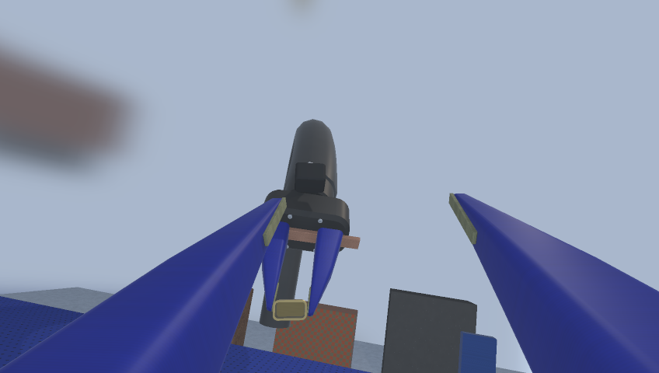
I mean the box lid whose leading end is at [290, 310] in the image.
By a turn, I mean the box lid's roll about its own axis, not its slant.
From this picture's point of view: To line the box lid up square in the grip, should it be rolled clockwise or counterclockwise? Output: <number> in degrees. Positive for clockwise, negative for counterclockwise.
7.8

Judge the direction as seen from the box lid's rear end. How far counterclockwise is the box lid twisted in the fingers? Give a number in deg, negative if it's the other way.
-7.8

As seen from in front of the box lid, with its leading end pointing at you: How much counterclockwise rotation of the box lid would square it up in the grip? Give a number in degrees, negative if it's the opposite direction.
-7.8
